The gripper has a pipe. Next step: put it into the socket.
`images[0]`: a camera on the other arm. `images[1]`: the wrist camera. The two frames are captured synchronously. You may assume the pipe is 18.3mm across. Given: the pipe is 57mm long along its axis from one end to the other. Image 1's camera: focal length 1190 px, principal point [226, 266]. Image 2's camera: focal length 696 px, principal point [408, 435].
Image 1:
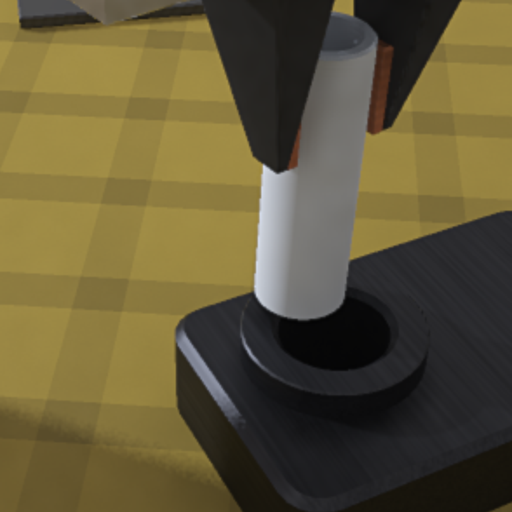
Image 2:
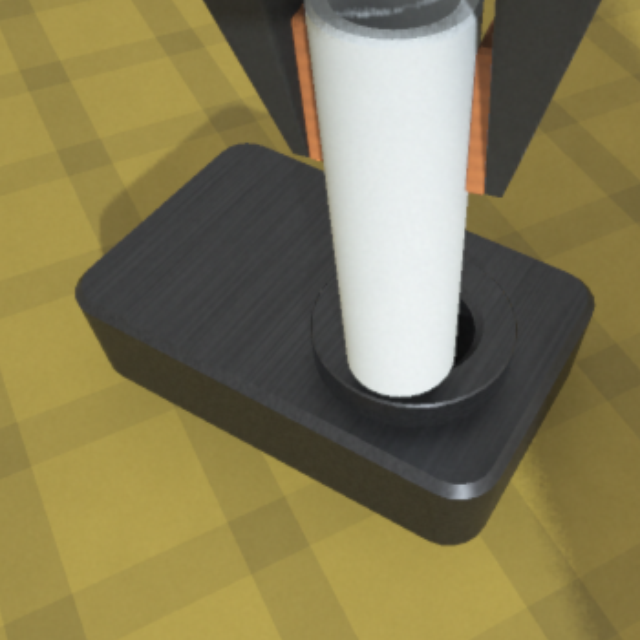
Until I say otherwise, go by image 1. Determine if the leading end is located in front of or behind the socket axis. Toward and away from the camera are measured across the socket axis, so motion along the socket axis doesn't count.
Behind

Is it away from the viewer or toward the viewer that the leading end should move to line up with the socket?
Toward

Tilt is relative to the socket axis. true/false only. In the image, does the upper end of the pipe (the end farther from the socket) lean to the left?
false

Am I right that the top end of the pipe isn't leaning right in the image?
No

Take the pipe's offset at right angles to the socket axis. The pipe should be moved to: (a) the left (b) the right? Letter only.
b

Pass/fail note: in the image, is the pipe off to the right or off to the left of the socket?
Off to the left

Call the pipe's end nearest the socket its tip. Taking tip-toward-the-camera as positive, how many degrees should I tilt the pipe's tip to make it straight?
-2 degrees

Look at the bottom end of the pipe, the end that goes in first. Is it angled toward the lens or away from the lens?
toward
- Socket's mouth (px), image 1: [334, 326]
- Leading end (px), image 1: [299, 289]
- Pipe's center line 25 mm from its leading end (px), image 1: [309, 187]
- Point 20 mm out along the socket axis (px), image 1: [341, 247]
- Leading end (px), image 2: [400, 352]
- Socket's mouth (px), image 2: [414, 320]
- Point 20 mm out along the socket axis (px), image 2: [419, 236]
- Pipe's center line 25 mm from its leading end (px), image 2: [398, 240]
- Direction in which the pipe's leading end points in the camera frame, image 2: [0.00, 0.53, 0.85]
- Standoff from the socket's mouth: 3 mm
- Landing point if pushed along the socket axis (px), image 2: [400, 363]
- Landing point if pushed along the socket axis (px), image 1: [299, 300]
